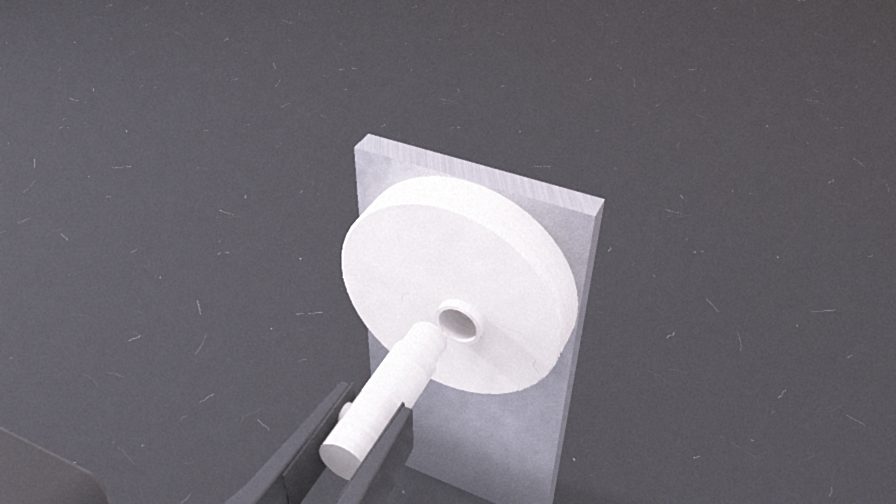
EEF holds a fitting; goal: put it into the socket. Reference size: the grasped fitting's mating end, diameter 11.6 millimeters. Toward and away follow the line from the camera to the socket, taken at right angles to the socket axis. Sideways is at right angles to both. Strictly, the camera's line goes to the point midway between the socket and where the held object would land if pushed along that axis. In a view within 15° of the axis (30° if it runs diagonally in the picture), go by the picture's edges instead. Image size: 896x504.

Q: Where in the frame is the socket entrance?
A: (457, 325)

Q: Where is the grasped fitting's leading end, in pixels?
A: (430, 336)

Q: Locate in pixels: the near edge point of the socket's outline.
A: (465, 314)

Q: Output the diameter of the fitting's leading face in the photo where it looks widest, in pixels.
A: 38 px

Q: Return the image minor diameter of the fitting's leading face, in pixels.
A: 23 px

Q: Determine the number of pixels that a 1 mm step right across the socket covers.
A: 3.4

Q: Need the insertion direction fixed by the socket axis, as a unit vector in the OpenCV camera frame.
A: [0.43, -0.58, 0.69]

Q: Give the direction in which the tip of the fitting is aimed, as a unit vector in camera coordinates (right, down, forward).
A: [0.43, -0.58, 0.69]

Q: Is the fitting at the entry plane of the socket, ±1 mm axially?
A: No

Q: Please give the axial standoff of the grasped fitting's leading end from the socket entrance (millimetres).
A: 8 mm

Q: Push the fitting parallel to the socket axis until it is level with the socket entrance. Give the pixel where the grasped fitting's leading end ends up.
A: (442, 318)

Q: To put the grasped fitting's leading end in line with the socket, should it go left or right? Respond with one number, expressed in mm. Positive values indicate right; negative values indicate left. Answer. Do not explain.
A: 5

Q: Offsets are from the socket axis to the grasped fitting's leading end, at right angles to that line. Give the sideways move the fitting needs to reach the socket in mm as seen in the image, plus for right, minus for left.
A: +5 mm

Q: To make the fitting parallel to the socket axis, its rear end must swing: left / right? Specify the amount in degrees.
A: 0°

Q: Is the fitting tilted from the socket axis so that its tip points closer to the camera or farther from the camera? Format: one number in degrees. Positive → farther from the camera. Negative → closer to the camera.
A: 0

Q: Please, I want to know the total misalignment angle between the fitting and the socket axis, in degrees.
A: 0°
